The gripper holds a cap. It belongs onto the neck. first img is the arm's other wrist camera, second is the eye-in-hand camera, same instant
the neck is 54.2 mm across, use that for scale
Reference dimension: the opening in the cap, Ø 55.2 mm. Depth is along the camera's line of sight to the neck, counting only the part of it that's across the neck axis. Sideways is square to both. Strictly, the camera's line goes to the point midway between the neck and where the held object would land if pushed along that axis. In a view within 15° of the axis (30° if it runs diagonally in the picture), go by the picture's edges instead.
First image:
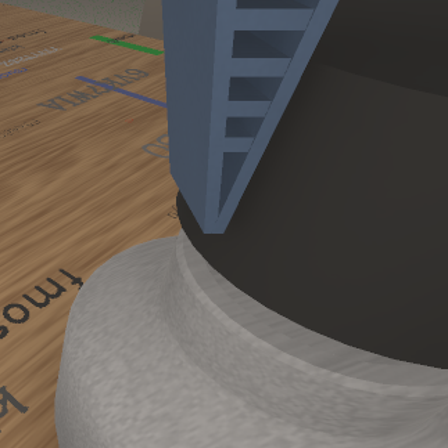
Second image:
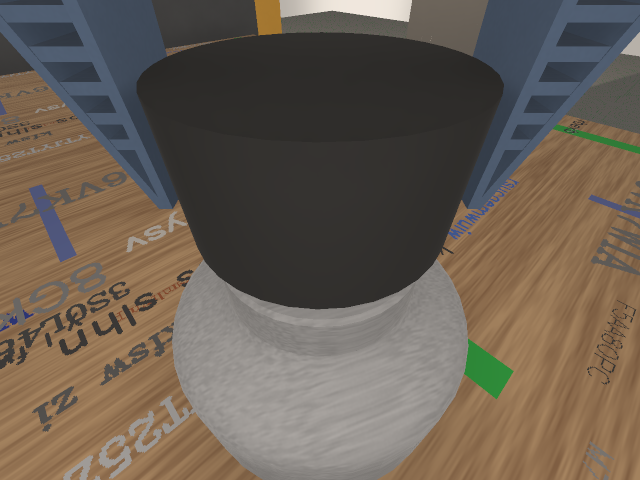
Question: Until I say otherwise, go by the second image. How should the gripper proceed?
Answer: It's lined up and straight, so guide it straight on.
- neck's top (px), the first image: (322,269)
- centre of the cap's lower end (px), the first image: (349,231)
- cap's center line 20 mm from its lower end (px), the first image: (426,122)
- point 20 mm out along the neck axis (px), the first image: (387,178)
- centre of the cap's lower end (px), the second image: (320,207)
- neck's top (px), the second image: (320,234)
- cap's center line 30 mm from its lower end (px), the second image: (320,74)
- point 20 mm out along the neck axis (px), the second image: (320,169)
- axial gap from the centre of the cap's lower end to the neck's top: 9.3 mm
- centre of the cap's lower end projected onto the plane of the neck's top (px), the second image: (320,234)
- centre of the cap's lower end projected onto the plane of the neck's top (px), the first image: (322,269)
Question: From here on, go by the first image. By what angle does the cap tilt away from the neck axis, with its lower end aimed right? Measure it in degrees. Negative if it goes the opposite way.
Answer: 0
